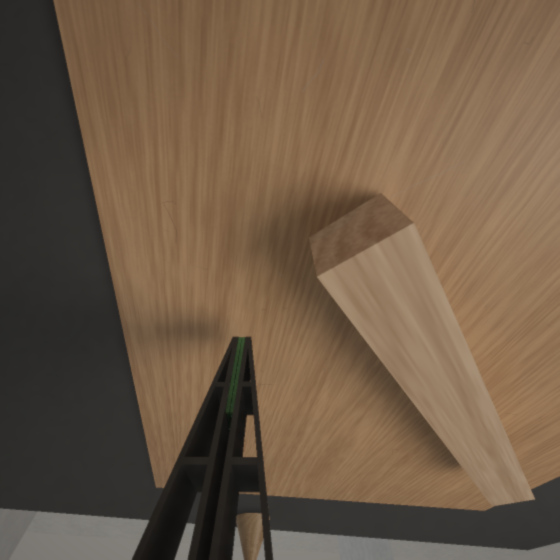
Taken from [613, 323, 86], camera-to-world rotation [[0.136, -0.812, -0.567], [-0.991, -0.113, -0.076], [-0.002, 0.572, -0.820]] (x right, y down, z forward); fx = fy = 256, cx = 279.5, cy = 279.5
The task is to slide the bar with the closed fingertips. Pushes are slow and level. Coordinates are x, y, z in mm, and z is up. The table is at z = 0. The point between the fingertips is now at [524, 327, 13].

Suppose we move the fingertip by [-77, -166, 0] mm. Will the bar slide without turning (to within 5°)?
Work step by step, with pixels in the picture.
The push goes from [243, 350] to [493, 451].
In the picture, it goes mostly right.
The center of mass is at [458, 410].
The push's line passes below the center of mass.
Pushing right, below the center of mass, turns it counterclockwise.
Answer: No.
